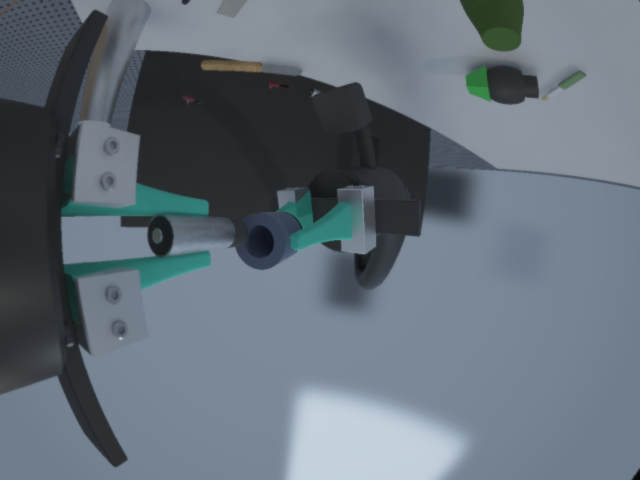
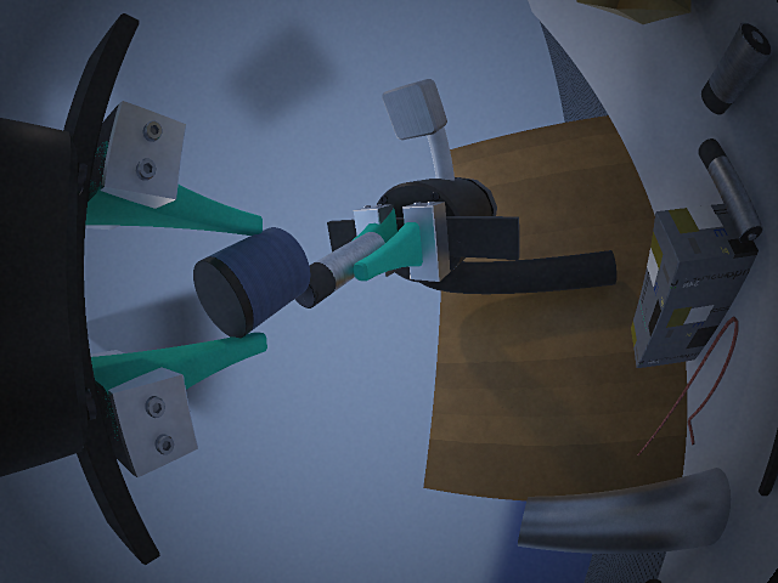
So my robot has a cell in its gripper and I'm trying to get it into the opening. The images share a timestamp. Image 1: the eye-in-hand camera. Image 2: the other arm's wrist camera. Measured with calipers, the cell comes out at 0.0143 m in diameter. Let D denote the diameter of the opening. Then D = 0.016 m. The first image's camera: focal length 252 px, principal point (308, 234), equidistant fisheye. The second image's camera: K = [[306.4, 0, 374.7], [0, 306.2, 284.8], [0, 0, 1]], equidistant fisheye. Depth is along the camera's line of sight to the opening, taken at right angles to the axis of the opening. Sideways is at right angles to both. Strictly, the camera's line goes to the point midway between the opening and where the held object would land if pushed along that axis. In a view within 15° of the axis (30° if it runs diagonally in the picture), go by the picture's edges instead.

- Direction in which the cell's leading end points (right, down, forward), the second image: [-0.54, 0.44, -0.72]
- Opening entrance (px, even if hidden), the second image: (281, 262)
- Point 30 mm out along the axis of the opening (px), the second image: (329, 236)
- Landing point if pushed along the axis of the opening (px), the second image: (300, 293)
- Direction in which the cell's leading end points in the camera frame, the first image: [0.25, -0.03, 0.97]
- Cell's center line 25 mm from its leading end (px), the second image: (342, 265)
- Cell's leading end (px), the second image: (301, 292)
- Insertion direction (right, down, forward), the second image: [-0.47, 0.44, -0.76]
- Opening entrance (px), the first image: (258, 241)
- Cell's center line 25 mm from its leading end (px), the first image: (204, 233)
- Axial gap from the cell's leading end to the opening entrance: 0.6 mm
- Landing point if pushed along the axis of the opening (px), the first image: (236, 232)
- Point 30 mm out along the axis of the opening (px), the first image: (224, 252)

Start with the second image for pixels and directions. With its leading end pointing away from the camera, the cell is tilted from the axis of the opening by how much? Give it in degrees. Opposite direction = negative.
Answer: 4

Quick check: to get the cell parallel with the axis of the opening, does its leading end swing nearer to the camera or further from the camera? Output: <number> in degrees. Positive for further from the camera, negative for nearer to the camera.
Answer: -4
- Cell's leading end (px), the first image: (235, 232)
